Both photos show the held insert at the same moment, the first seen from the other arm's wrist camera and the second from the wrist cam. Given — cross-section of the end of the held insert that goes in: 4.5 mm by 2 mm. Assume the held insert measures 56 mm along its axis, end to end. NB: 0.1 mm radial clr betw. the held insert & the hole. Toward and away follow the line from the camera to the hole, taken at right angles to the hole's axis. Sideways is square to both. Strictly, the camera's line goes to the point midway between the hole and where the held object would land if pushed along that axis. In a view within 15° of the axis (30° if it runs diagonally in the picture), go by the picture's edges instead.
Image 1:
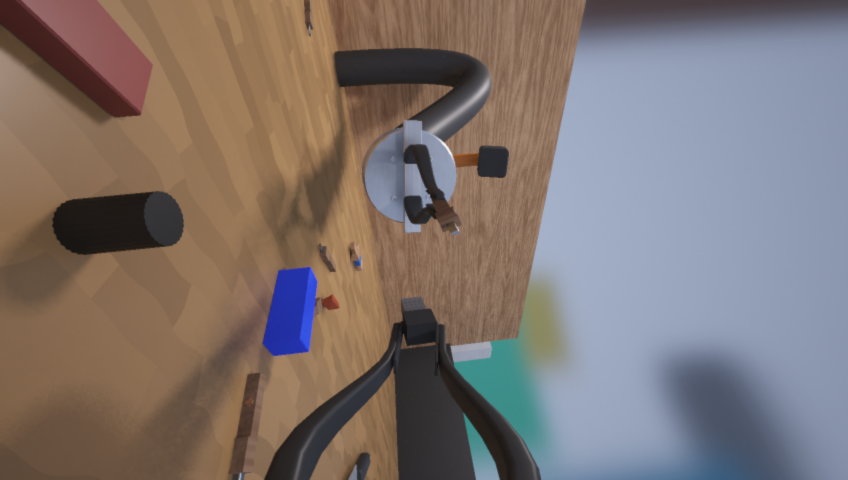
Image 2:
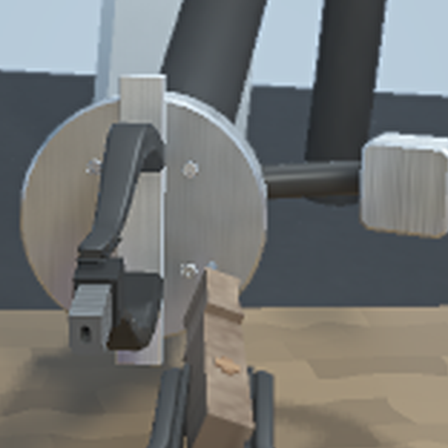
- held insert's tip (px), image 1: (455, 233)
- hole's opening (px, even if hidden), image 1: (411, 304)
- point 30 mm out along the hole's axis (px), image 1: (401, 276)
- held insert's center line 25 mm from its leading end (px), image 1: (446, 215)
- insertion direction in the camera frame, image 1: [0.22, 0.35, -0.91]
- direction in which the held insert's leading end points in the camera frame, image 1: [0.14, 0.44, -0.89]
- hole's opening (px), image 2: (85, 335)
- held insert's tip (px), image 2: (209, 271)
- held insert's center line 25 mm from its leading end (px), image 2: (213, 334)
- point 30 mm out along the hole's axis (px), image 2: (56, 422)
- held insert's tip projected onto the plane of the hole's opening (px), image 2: (214, 227)
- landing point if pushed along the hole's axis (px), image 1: (467, 246)
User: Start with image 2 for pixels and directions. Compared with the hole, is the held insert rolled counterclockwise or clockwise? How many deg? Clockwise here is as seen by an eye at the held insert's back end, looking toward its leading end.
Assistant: Can't tell exactly from this view: somewhere between 46° clockwise and 16° clockwise. I'd look again from closer, or from another side.
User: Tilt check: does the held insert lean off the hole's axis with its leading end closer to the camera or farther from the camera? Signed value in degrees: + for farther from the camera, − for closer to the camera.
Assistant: +6
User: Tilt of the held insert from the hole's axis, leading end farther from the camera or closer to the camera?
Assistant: farther
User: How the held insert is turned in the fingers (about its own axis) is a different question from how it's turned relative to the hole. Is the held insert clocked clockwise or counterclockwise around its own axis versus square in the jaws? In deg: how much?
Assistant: Can't tell exactly from this view: somewhere between 43° clockwise and 13° clockwise. A closer look or another angle would help.
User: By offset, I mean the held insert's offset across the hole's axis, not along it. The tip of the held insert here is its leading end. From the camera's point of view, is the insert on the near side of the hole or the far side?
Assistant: The near side.
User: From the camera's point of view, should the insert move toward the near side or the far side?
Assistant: Toward the far side.
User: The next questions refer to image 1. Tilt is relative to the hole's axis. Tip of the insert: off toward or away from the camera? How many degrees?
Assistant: Away, 2°
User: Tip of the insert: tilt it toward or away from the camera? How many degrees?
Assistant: Toward, 2°
